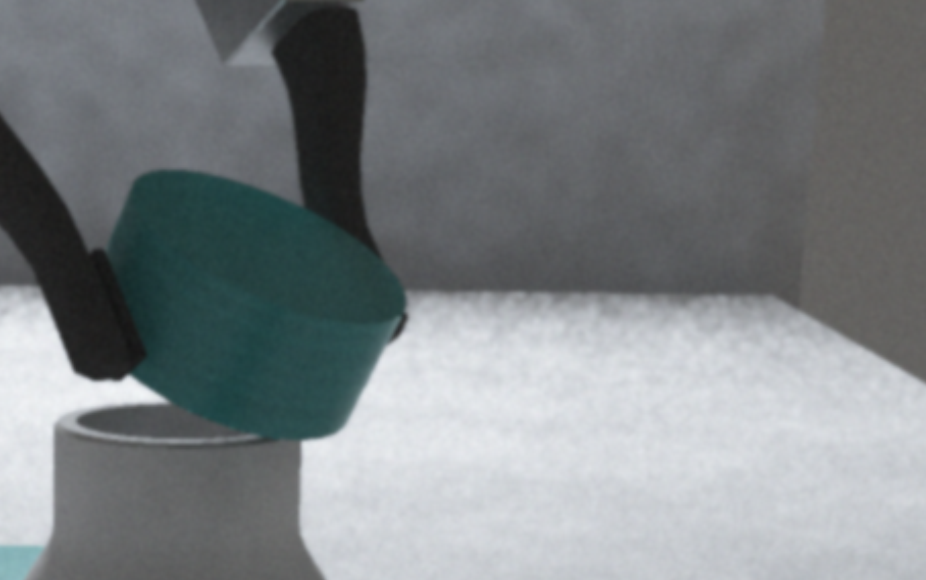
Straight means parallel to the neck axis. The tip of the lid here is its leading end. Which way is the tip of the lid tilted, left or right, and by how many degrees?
Left, 22 degrees

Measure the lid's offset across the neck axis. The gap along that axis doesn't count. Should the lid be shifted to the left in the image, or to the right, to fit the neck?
It should be shifted to the left.

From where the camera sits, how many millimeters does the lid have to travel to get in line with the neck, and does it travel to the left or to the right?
5.4 mm, to the left

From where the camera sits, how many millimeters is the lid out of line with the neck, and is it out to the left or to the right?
5.4 mm, to the right

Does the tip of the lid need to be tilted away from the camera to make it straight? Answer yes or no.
no

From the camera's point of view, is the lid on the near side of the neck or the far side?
The near side.

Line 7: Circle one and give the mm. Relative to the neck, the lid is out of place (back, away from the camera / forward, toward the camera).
Forward, toward the camera, 6.8 mm

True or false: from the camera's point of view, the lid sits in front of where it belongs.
True
